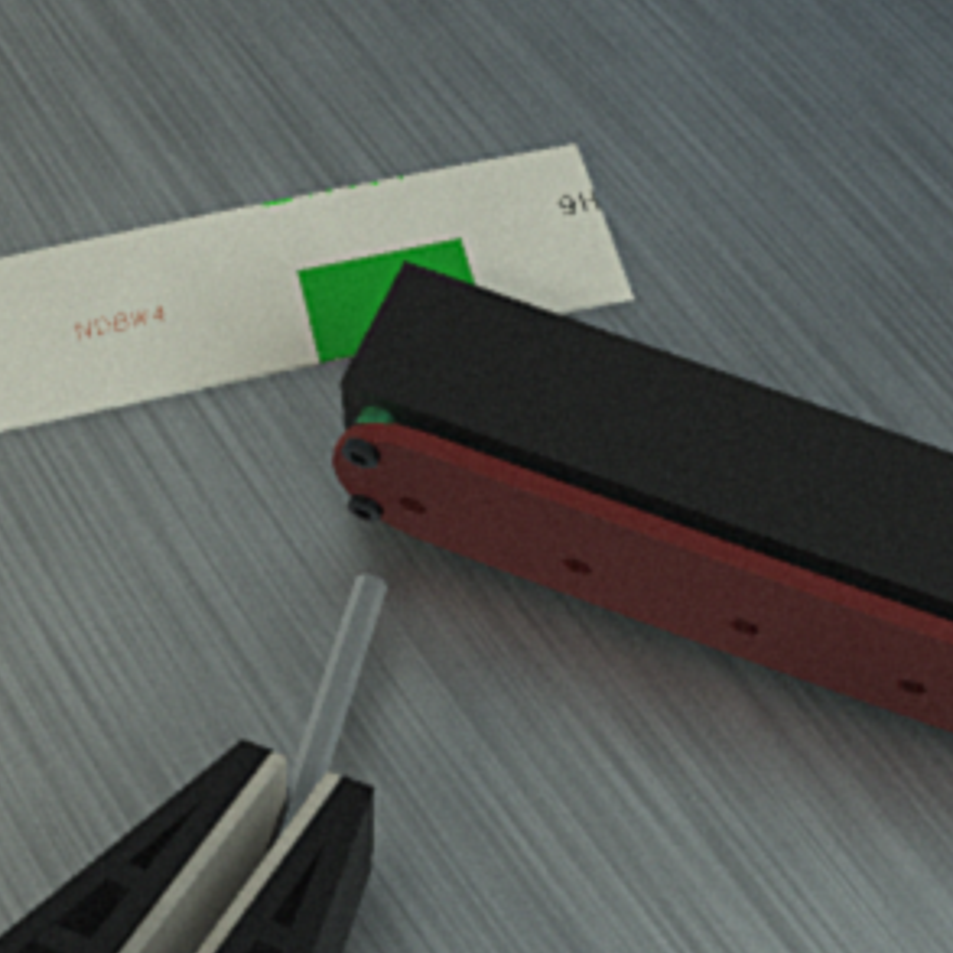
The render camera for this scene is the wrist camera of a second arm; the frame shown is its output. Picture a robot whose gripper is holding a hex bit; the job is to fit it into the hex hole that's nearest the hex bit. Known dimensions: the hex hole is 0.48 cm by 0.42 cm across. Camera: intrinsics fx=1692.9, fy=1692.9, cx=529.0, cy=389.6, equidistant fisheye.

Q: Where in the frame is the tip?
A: (372, 580)

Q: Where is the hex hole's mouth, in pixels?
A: (412, 505)

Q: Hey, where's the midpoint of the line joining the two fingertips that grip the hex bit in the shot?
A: (307, 803)

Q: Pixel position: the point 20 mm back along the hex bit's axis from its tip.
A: (331, 705)

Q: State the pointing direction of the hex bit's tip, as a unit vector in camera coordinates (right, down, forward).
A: [0.24, -0.80, 0.55]

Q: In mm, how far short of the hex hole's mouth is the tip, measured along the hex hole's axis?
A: 11.7 mm

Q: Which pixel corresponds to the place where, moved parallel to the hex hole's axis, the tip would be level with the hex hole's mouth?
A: (404, 512)

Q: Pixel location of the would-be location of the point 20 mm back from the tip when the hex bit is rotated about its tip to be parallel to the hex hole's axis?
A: (314, 701)

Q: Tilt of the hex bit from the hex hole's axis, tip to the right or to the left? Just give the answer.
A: left

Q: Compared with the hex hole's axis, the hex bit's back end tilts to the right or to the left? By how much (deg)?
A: 6° right

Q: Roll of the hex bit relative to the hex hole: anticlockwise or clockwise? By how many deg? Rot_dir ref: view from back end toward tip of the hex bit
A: Can't tell exactly from this view: probably between 43° clockwise and 4° anticlockwise. I'd look again from closer, or from another side.

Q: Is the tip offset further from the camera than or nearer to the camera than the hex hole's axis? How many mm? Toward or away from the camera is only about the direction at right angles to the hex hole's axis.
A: 3.4 mm further

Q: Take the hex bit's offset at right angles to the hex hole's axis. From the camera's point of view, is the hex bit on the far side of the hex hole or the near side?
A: The far side
